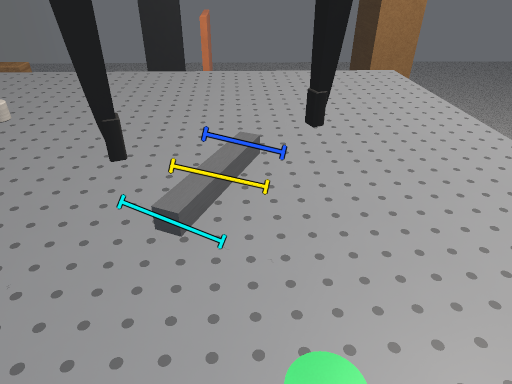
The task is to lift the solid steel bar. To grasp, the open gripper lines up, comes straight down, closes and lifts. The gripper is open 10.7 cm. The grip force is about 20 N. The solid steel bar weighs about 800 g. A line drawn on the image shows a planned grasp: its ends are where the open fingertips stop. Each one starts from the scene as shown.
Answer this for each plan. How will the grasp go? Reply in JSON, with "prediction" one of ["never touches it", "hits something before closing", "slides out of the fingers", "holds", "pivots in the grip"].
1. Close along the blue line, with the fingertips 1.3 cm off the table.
{"prediction": "pivots in the grip"}
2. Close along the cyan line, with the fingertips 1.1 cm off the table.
{"prediction": "pivots in the grip"}
